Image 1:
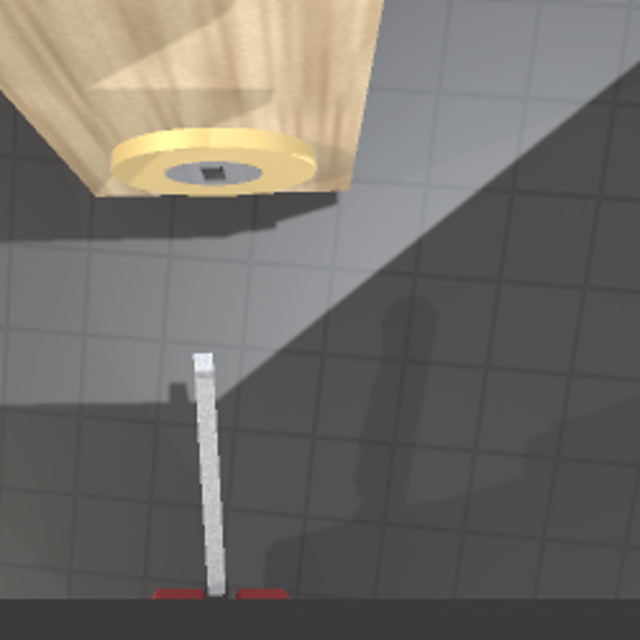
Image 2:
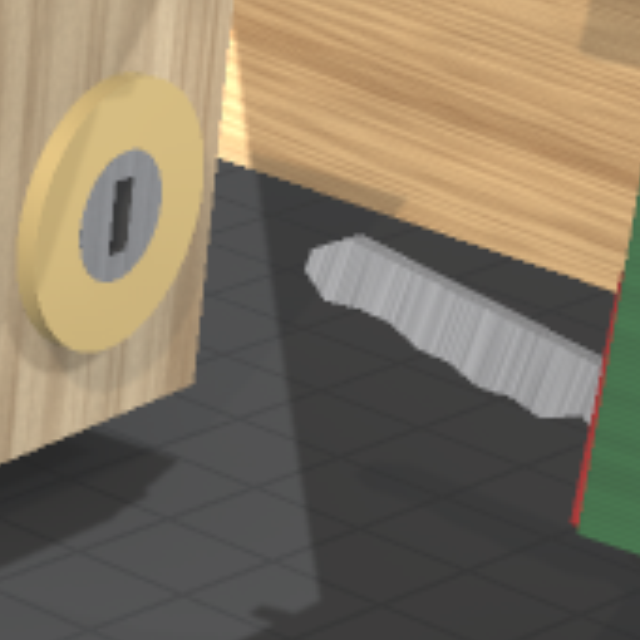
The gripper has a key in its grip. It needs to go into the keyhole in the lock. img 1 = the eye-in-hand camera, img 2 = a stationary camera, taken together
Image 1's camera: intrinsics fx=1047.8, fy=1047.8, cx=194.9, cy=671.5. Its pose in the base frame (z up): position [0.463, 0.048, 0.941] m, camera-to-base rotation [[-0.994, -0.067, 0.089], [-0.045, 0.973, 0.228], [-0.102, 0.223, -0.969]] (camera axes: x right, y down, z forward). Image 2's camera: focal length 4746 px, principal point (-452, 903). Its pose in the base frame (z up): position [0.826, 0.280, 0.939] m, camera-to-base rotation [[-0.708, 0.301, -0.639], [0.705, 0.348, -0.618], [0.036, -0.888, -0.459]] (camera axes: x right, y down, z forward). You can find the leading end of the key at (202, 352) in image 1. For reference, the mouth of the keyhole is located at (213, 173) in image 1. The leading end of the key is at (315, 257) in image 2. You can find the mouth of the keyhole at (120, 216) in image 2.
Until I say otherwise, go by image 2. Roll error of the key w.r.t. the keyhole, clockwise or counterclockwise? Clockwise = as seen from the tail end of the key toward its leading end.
Clockwise
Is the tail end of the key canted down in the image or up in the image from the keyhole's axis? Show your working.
Leading end at (315, 257)
20 mm back along its center line: (496, 350)
If it were straight, that would be at (499, 313)
The difference has a component of 35.7 px down in the image
At about 11.24 px/mm, that's 35.7 / 11.24 = 3.2 mm
Its tail end leans asin(3.2 / 20) = 9° that way, so its leading end points up in the image
Answer: Down
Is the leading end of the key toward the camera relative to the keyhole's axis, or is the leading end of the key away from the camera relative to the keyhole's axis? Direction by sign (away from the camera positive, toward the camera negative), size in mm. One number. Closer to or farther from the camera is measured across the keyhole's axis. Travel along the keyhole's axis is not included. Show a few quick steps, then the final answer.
Image 2: leading end at (315, 257), keyhole at (120, 216)
Image 1: leading end at (202, 352), keyhole at (213, 173)
Let g be the gap along the axis, d the offset away from image 2's camera, and s the offset downward in image 2
s ≈ -1.6 mm
In image 2 it looks 18.2 mm out along the axis: 0.84 g + 0.54 d = 18.2
In image 1 it looks -1.4 mm across the axis (right is positive): 0.95 d - 0.3 s = -1.4
Solving: g = 22.9 mm, d = -2.0 mm
Answer: -2.0
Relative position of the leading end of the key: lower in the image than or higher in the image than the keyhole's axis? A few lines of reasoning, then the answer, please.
Leading end at (315, 257), keyhole at (120, 216)
Gap along the axis ≈ 22.9 mm
Pushed straight in, it lands at (115, 196)
Its miss has a component of 17.2 px up in the image
Scale that way ≈ 10.62 px/mm
Offset = 17.2 / 10.62 = 1.6 mm
Answer: Higher
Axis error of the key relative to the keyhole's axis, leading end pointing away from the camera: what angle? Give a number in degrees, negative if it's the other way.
-7
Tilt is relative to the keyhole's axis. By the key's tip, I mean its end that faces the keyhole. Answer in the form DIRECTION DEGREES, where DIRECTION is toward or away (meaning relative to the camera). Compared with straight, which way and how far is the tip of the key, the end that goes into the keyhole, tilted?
toward 7
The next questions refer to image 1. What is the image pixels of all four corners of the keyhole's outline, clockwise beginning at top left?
(199, 167), (222, 166), (226, 179), (205, 180)
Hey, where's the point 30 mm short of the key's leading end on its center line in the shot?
(215, 563)
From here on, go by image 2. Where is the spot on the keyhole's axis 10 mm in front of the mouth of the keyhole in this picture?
(206, 242)
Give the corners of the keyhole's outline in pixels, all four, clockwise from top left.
(115, 182), (133, 175), (126, 249), (108, 256)
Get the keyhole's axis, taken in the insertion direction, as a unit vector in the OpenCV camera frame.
[-0.74, -0.33, 0.59]
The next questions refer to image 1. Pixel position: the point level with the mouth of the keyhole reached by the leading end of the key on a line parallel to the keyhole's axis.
(203, 169)
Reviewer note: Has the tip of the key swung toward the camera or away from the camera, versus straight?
The tip has swung 11° toward the camera.
